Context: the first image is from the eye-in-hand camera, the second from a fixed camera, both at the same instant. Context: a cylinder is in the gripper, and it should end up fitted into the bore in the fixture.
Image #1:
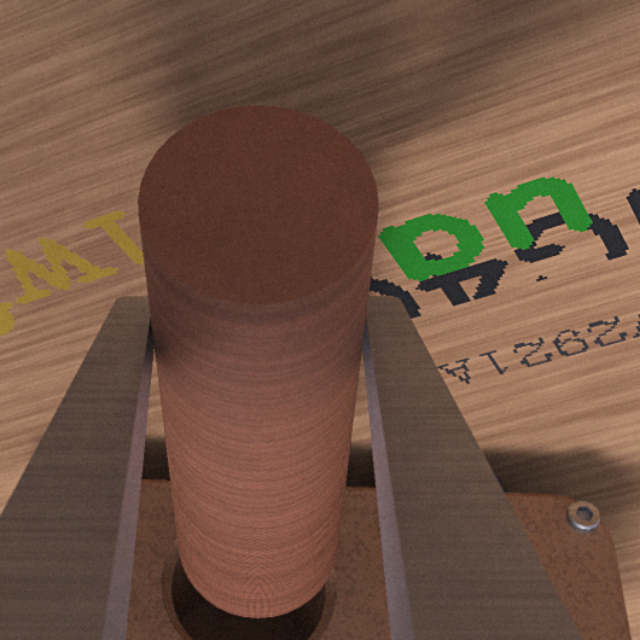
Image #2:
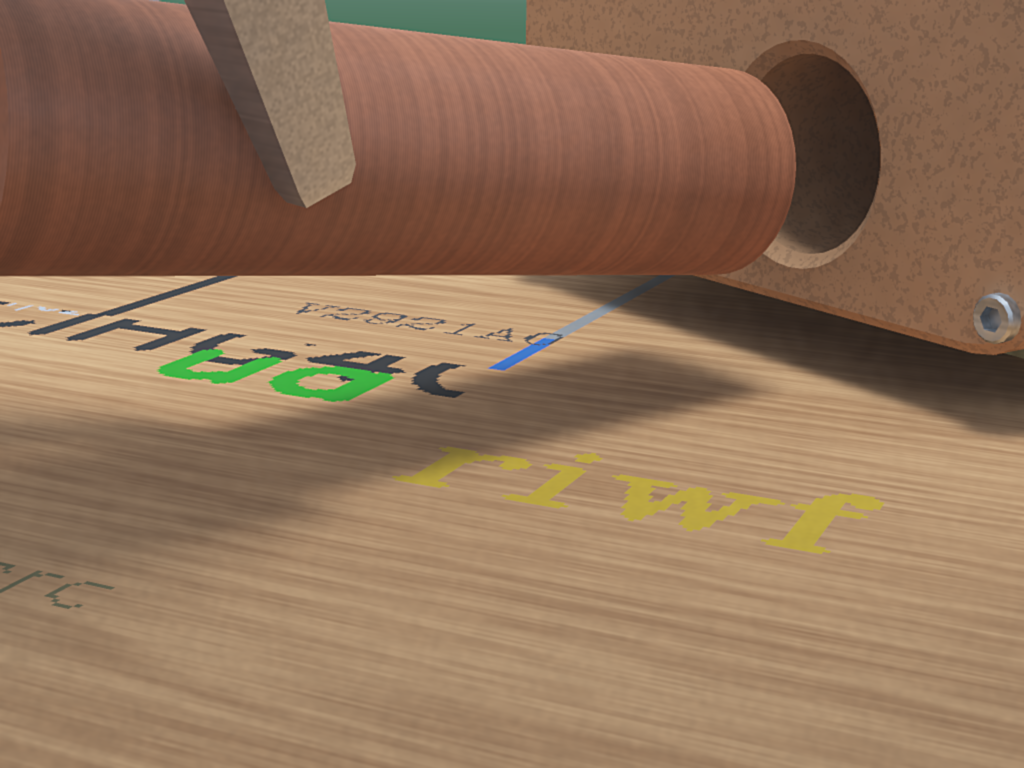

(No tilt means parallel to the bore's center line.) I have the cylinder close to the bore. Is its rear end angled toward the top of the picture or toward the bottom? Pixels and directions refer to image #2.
Top
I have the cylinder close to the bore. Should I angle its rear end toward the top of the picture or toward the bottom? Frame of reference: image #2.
Bottom
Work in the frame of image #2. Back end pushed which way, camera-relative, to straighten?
Away from the camera.
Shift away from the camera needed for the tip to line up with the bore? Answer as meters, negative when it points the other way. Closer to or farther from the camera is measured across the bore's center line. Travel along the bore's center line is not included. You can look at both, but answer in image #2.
-0.001
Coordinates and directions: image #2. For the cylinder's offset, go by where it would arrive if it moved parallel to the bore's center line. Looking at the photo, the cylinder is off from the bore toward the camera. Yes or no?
No
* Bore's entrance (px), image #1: (249, 584)
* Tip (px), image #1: (258, 538)
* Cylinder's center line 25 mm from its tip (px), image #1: (258, 475)
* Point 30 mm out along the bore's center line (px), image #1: (263, 494)
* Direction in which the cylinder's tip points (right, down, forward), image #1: [0.00, 0.57, 0.82]
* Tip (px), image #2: (717, 172)
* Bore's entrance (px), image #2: (796, 155)
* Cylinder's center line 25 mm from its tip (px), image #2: (569, 164)
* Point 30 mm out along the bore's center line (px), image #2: (615, 170)
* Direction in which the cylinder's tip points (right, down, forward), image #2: [0.77, -0.05, 0.63]
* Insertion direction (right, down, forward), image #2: [0.83, -0.14, 0.55]
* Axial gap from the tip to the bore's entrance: 0.013 m
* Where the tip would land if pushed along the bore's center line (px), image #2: (793, 166)
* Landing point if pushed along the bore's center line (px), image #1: (252, 576)
